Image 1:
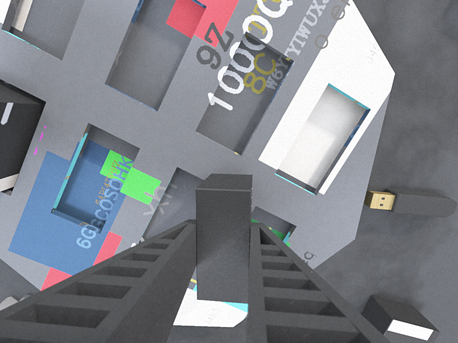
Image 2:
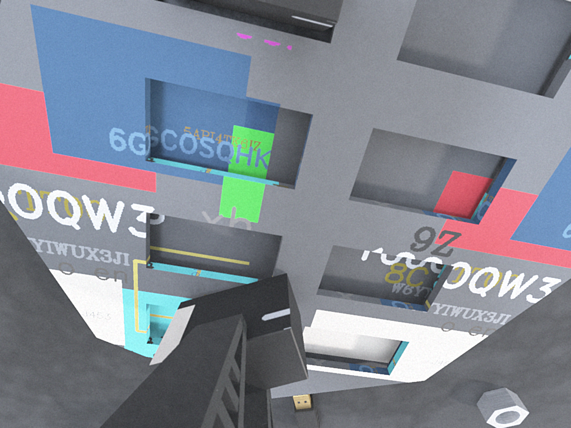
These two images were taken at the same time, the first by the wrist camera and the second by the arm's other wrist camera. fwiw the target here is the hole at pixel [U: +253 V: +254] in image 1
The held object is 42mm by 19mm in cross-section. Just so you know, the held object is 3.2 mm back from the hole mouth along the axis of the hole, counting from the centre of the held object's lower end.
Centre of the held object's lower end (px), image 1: [231, 217]
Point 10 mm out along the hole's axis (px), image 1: [256, 266]
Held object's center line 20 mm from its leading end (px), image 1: [226, 234]
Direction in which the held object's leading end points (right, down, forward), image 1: [0.10, -0.15, 0.98]
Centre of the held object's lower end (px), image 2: [241, 307]
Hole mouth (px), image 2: [203, 332]
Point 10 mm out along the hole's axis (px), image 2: [197, 353]
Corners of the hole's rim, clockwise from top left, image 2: [146, 303], [262, 320], [253, 357], [146, 343]
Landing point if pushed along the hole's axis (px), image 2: [242, 301]
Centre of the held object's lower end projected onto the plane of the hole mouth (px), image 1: [230, 214]

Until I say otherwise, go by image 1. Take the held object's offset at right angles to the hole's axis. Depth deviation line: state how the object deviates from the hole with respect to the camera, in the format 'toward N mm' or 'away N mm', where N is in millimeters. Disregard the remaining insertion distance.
toward 24 mm

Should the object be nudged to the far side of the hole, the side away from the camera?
Yes

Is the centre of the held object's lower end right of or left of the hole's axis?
Left

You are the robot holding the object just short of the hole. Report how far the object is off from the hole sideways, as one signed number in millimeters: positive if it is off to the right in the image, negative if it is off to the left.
-7 mm

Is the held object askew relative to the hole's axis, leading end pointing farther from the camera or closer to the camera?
Farther

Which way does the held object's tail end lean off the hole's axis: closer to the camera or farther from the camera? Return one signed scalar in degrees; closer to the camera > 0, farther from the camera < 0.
6.4

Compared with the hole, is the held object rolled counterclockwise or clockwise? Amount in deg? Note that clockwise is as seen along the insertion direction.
27.9 degrees counterclockwise

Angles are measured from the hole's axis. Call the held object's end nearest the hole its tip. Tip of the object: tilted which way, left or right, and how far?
8.0° to the right

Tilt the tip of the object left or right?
Left

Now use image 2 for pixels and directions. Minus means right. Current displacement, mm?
-13 mm

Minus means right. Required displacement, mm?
13 mm

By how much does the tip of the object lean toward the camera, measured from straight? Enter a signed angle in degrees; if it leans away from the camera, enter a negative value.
-10.2°

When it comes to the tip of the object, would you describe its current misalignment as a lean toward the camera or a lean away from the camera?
Away
